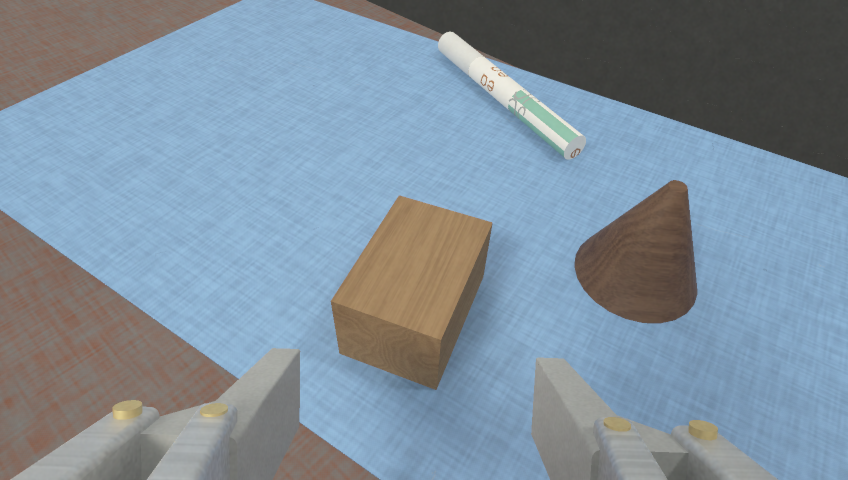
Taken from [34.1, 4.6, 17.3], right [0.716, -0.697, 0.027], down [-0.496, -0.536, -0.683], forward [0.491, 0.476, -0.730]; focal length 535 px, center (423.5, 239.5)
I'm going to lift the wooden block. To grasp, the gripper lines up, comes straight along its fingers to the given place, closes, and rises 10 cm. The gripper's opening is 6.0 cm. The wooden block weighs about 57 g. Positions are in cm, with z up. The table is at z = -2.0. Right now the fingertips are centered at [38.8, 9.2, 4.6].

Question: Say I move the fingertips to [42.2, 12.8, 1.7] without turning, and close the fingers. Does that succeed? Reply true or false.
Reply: false

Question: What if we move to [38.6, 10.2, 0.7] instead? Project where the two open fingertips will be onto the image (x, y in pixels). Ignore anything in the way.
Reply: [294, 429] and [483, 435]

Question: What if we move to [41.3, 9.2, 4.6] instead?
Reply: [374, 332] and [588, 339]
